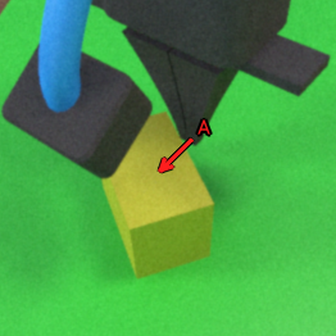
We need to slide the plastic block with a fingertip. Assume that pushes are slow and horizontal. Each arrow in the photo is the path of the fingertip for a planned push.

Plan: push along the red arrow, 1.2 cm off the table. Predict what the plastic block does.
It slides, and turns counterclockwise by about 15° (seen from above).
